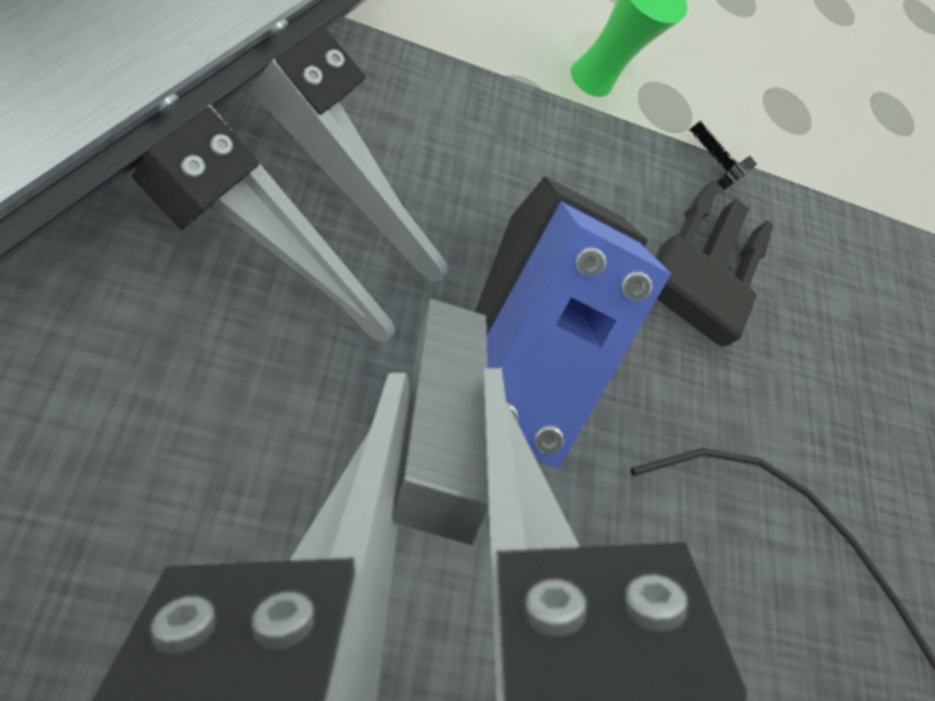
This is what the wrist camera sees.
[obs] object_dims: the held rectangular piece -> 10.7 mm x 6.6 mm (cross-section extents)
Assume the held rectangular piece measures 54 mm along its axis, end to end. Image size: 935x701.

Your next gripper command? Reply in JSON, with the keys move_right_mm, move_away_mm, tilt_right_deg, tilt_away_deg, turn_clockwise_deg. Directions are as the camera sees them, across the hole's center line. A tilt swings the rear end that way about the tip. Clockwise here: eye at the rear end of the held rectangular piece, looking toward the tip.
{"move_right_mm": 25.3, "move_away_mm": 14.0, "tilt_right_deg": 3, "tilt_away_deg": -5, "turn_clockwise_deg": 10}
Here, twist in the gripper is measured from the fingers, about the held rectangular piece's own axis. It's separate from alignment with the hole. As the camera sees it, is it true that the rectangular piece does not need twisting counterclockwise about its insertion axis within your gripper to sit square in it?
No
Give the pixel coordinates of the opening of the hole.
(586,322)
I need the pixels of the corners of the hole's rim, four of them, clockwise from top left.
(571,296), (616,320), (600,348), (555,325)
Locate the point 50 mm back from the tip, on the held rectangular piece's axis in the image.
(440,492)
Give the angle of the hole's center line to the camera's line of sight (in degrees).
21°
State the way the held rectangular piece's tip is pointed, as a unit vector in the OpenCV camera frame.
[0.01, -0.24, 0.97]
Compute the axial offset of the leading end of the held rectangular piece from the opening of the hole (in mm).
18.6 mm
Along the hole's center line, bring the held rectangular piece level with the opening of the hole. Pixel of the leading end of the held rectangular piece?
(452,292)
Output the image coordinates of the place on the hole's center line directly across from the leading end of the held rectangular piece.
(602,355)
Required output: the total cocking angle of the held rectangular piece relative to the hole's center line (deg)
6°
